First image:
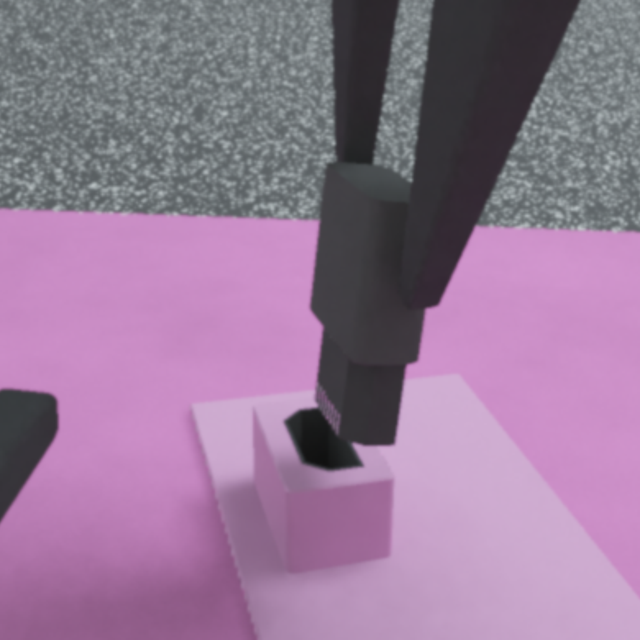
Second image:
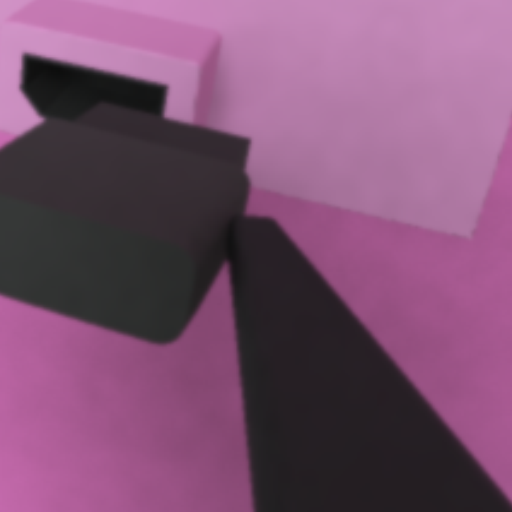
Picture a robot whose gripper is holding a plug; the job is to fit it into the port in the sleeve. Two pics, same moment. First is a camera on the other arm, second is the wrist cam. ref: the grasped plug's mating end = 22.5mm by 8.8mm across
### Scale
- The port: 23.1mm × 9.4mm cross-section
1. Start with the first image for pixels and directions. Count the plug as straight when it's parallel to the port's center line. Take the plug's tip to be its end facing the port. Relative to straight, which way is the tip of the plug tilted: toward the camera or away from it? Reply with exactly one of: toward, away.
toward
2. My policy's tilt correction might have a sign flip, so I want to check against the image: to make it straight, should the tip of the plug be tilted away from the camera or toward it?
The tip should be tilted away from the camera.
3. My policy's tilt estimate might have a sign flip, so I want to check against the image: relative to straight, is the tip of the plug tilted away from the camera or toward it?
The tip is tilted toward the camera.
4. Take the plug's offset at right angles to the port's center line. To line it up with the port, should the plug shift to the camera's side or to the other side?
the other side
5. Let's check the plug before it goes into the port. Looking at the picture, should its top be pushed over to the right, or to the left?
Left
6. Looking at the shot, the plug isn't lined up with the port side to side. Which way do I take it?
Left
